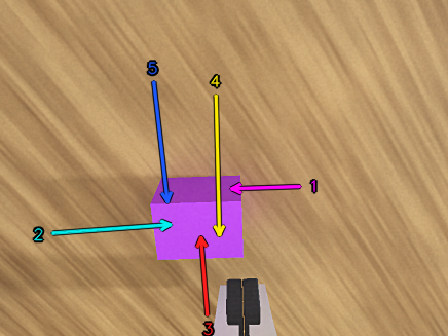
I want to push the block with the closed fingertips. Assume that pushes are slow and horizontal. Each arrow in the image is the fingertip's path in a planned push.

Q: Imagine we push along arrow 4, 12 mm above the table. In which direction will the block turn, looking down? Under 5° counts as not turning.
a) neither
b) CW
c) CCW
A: b
